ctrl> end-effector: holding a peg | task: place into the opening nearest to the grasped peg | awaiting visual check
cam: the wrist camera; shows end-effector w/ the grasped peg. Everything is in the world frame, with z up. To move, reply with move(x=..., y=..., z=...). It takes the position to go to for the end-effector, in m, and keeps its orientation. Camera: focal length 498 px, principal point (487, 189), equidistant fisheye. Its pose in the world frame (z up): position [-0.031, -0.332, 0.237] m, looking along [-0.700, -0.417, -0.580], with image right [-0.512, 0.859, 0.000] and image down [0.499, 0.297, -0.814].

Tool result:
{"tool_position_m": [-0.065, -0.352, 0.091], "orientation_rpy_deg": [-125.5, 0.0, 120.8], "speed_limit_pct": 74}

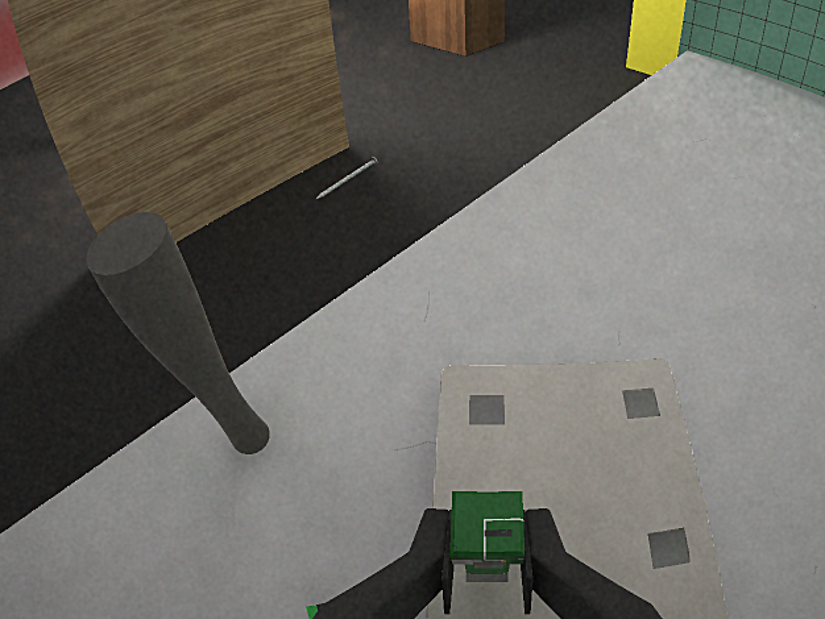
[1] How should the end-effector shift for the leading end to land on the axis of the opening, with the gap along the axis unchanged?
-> move(x=-0.065, y=-0.352, z=0.091)
